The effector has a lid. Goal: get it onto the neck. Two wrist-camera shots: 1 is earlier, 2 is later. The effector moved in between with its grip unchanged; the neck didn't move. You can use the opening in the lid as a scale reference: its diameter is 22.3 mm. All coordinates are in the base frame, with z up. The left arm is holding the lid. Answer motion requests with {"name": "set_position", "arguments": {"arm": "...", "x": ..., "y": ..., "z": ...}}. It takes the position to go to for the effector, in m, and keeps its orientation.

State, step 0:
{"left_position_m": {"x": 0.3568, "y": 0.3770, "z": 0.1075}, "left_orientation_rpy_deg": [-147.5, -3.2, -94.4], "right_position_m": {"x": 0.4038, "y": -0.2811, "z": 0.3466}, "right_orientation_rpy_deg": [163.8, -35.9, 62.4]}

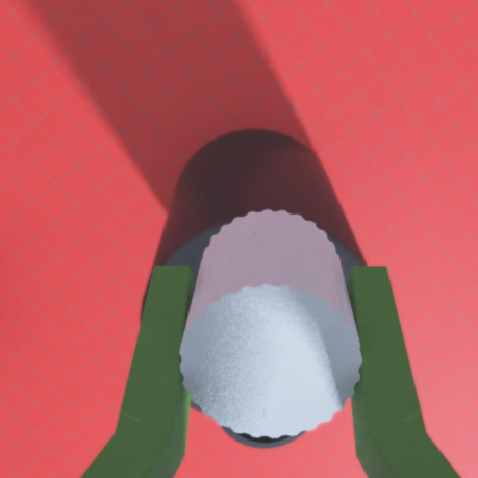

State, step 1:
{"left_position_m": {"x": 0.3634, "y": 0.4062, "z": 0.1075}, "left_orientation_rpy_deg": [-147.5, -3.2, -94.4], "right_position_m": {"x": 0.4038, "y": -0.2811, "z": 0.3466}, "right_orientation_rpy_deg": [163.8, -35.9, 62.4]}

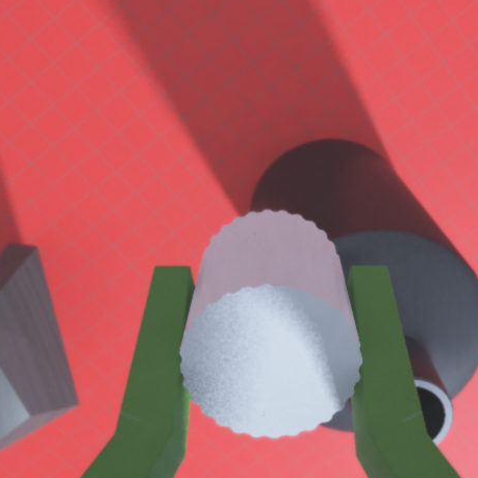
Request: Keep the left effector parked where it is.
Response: {"name": "set_position", "arguments": {"arm": "left", "x": 0.3634, "y": 0.4062, "z": 0.1075}}
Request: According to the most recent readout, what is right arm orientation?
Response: [163.8, -35.9, 62.4]
